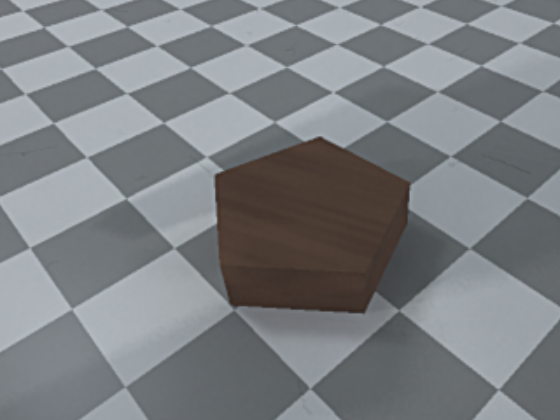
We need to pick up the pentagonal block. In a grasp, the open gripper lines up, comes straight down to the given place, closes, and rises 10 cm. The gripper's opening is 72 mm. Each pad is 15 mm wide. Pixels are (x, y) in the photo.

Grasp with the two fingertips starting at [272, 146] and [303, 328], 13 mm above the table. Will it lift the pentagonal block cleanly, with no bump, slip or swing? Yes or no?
Yes
